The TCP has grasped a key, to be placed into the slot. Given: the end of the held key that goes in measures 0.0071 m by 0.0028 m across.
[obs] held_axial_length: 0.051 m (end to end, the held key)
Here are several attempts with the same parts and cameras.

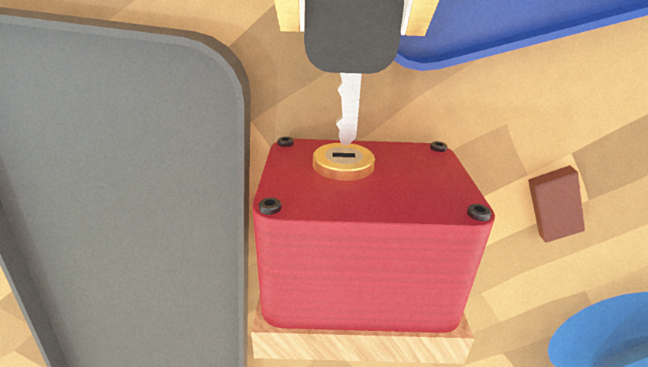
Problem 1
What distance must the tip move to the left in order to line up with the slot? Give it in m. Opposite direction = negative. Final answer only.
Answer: 0.0000

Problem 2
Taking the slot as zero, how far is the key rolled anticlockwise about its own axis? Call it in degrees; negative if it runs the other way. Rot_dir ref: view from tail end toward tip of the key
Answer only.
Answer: 0
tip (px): (344, 143)
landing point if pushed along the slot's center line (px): (343, 155)

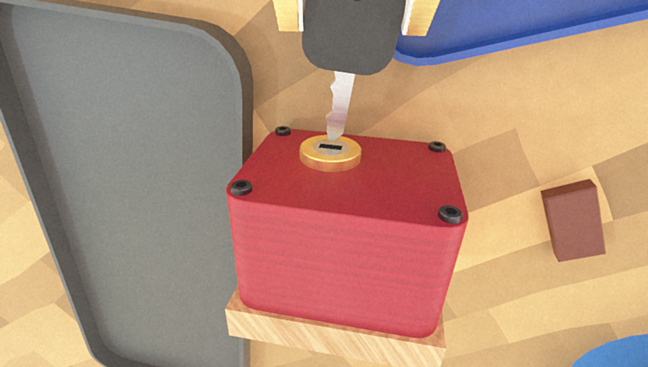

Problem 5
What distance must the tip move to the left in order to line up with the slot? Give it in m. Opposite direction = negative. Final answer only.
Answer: 0.0002

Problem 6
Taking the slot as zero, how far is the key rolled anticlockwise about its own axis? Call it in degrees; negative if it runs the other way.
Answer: 10
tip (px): (331, 137)
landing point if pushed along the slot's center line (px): (331, 144)

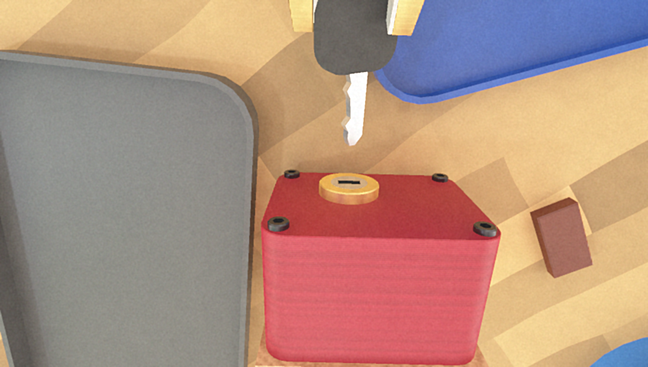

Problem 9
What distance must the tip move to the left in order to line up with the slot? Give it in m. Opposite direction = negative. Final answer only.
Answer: -0.0004

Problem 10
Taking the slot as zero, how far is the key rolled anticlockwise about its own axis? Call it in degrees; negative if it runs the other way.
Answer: 32
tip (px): (349, 143)
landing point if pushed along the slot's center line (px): (347, 183)

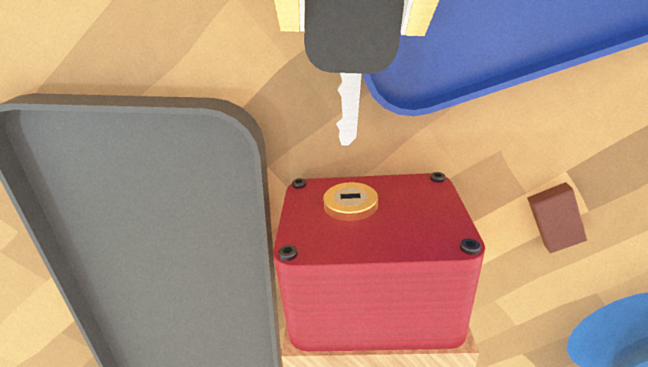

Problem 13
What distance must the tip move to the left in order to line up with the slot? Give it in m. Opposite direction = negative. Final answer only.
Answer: -0.0013

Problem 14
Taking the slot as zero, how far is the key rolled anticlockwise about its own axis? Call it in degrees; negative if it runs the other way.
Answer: 1
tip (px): (344, 143)
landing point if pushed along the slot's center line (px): (347, 205)

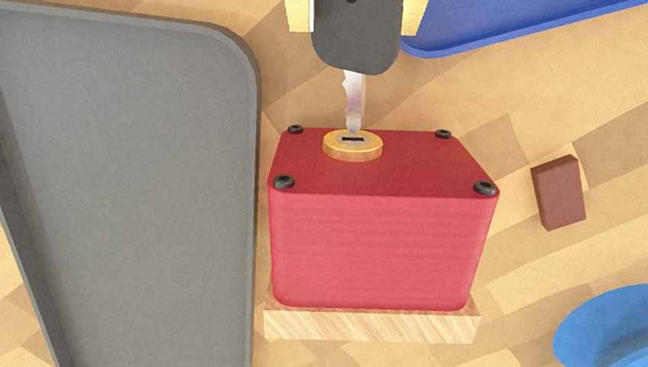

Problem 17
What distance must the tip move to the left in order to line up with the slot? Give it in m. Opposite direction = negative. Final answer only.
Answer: -0.0001

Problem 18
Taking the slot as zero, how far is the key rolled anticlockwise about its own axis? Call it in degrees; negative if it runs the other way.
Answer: -30
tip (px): (353, 130)
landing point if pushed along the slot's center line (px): (352, 137)
